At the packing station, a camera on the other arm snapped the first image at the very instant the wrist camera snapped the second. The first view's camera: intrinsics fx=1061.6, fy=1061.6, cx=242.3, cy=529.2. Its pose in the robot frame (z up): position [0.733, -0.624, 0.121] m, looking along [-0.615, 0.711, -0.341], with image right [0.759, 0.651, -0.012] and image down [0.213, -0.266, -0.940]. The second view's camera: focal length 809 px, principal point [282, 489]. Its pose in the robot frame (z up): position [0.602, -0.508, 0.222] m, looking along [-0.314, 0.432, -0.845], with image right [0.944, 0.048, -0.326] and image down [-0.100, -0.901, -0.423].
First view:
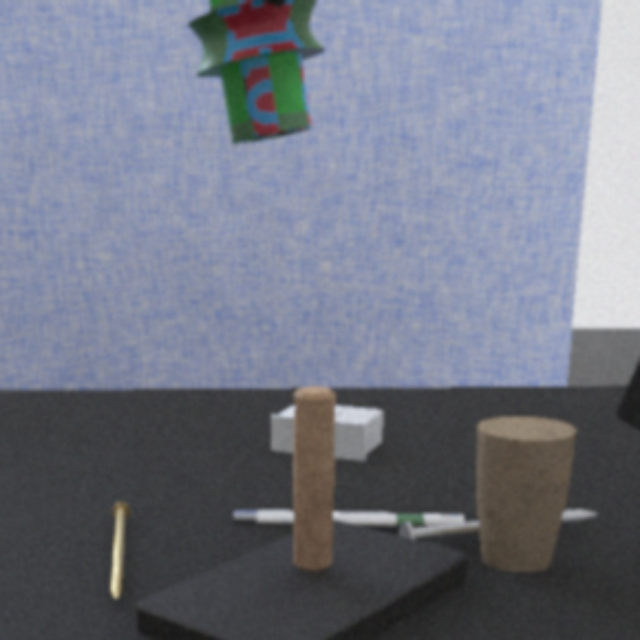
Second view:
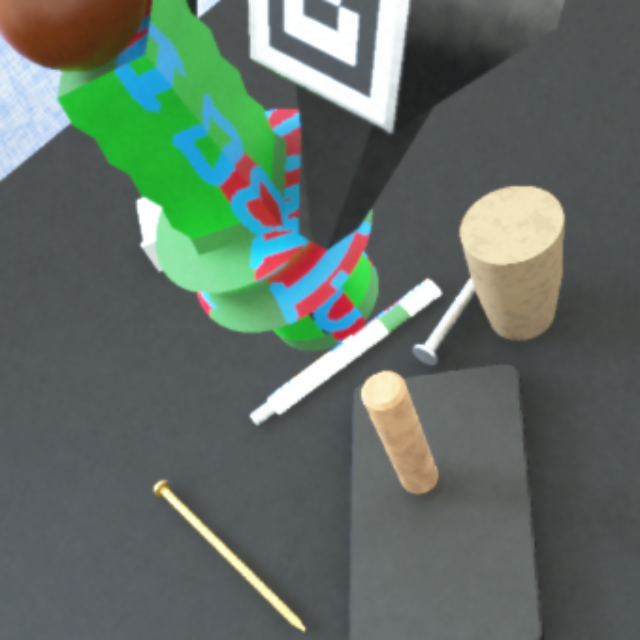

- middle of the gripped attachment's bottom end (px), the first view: [272, 136]
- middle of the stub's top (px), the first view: [314, 389]
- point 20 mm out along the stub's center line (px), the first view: [315, 314]
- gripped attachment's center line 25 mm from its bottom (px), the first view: [253, 18]
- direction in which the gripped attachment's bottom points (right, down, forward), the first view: [0.18, 0.94, 0.28]
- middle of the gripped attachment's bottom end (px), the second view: [325, 300]
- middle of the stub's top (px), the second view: [382, 388]
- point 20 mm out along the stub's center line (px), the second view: [362, 340]
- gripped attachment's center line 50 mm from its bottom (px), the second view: [132, 62]
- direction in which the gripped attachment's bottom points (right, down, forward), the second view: [0.48, 0.34, 0.81]
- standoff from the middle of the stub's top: 63.4 mm
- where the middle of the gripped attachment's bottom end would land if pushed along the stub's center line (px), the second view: [403, 473]
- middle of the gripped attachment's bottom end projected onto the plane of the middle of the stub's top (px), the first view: [272, 409]

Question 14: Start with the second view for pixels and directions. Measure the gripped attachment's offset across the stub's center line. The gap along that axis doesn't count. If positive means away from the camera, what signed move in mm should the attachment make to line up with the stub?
+24.0 mm

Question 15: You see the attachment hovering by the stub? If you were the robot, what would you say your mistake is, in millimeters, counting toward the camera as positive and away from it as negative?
+24.0 mm

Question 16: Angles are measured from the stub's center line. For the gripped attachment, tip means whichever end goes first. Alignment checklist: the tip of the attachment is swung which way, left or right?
right

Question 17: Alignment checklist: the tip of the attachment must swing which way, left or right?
left
